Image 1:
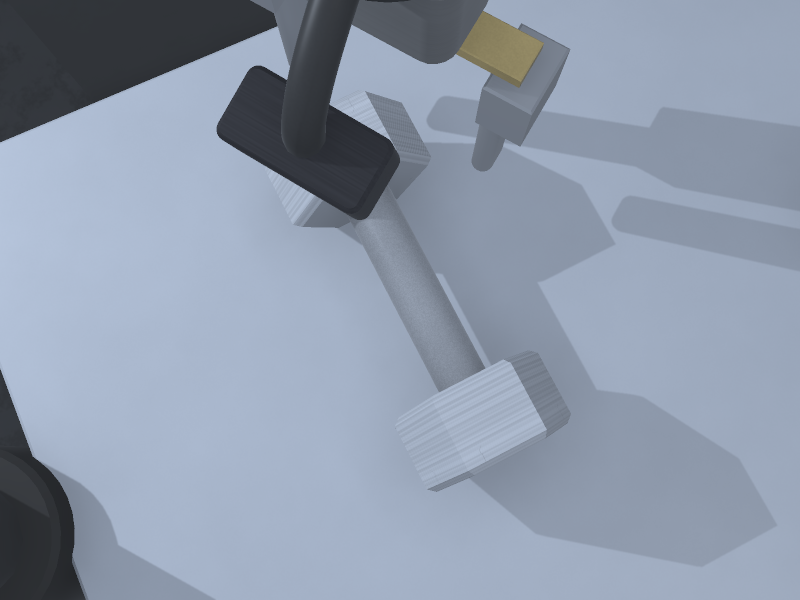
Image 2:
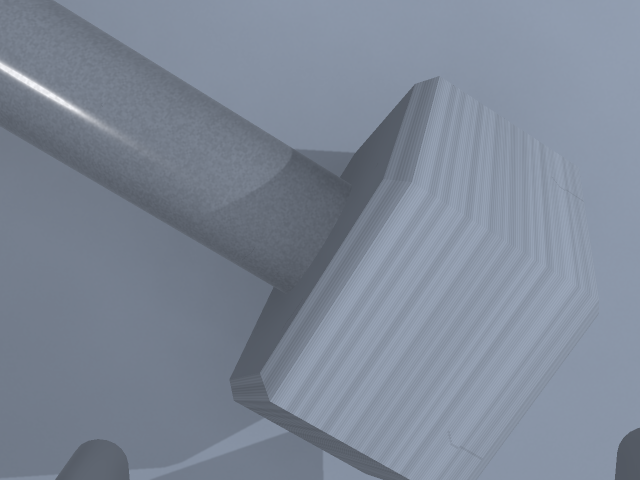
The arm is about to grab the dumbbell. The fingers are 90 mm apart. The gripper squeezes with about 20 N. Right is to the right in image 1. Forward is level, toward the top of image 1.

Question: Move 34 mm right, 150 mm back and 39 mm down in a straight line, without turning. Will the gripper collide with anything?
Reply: Yes
